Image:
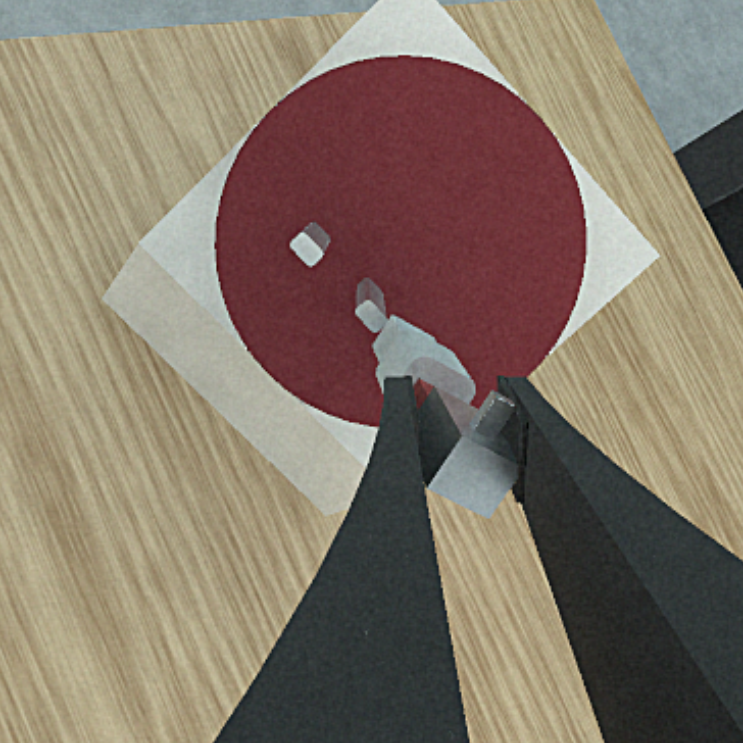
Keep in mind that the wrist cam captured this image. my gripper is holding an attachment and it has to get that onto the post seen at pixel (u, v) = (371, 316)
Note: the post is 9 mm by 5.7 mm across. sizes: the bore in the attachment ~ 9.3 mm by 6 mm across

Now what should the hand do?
Swing the attachment's rear end 8 degrees to the left and 8 degrees toward the top of the picture, pivoting on its leading end. Roll it 15 degrees clockwise, as seen from its rear end. Shift the attachment 8 mm to the left and 5 mm toward the top of the picture. Then guide it straight on.

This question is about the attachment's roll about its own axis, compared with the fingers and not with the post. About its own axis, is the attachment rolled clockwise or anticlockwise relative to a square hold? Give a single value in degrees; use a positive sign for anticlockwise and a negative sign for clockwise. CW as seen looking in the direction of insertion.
-32

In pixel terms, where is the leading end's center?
[403, 342]

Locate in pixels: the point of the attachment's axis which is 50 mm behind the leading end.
[445, 421]

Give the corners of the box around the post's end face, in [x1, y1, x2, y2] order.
[355, 300, 387, 332]

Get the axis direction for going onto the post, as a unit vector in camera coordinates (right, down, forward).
[-0.01, -0.21, 0.98]

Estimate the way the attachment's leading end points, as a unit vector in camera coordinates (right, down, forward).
[-0.14, -0.33, 0.93]

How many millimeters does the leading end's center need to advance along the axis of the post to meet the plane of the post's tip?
Hard to tell when looking along the axis: roughly 1 to 25 mm. A look from the side would settle it.

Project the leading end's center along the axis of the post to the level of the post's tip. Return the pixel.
[400, 332]
